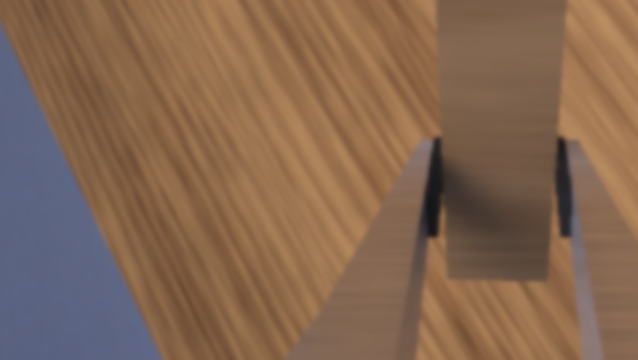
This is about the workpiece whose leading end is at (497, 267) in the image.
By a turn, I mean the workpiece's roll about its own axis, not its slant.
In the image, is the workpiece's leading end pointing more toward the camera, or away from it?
Away

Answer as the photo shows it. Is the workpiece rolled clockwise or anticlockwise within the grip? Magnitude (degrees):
1.4 deg clockwise
